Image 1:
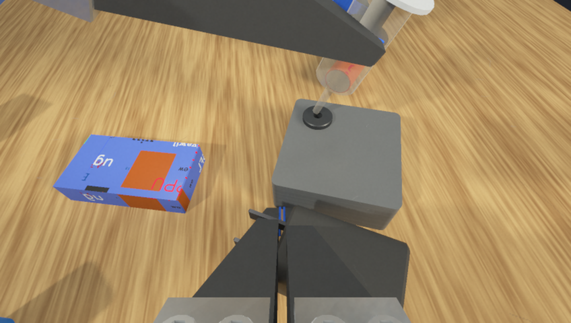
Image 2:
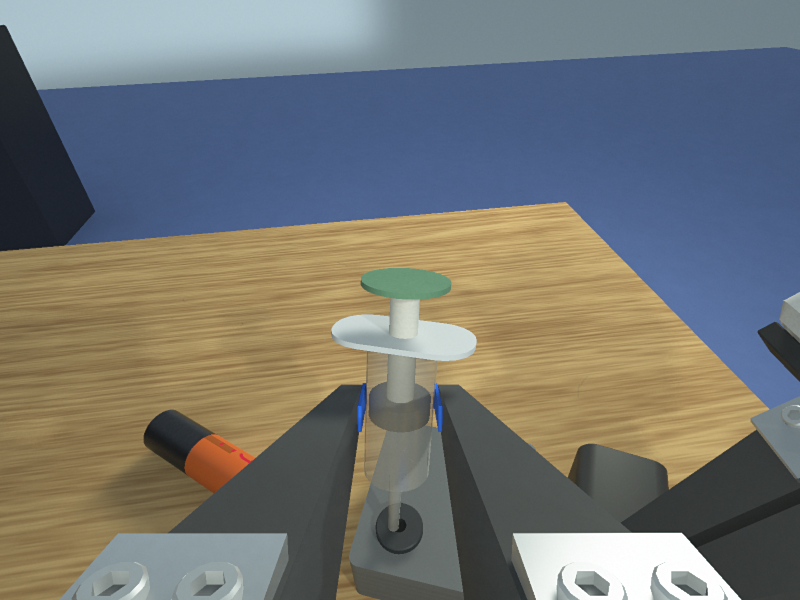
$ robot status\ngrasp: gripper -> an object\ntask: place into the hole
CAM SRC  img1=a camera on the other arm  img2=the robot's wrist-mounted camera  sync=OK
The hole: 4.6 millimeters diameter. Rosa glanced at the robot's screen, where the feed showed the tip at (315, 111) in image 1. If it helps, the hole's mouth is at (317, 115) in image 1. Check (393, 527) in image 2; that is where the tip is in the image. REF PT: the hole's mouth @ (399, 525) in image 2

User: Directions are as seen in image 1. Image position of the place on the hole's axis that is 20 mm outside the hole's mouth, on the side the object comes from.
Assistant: (321, 83)
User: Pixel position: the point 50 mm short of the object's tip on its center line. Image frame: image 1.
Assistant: (371, 23)
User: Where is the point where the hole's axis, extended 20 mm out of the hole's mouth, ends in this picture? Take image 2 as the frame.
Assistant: (397, 492)
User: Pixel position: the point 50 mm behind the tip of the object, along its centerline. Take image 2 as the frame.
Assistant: (400, 388)
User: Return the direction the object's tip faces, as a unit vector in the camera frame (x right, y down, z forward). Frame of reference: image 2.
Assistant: [-0.05, 0.95, 0.32]
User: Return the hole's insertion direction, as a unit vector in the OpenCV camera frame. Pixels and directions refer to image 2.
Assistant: [0.03, 0.79, 0.61]
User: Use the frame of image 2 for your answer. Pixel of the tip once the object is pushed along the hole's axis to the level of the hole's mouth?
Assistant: (393, 528)
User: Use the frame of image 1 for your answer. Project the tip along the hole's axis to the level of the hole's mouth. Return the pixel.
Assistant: (315, 112)
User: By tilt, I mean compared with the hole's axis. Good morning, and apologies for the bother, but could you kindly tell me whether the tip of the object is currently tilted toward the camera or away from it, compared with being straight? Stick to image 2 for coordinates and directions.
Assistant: Toward
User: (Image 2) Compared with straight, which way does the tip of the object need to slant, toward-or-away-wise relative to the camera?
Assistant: Away from the camera
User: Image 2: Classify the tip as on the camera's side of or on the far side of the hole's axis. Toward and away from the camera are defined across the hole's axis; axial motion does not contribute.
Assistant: Camera's side
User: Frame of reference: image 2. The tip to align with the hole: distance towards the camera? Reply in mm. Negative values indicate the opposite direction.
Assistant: -0.8
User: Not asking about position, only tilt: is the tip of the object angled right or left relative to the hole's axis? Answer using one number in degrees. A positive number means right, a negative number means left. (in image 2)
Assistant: -5.4
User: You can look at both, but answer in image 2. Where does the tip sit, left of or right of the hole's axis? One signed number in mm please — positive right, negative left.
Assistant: -1.9
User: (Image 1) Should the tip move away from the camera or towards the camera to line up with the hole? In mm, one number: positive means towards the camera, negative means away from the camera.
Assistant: 1.7
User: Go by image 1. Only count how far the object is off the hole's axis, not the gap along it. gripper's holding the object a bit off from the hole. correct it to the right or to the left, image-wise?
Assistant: to the right
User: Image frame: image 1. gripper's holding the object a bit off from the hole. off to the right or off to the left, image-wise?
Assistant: to the left
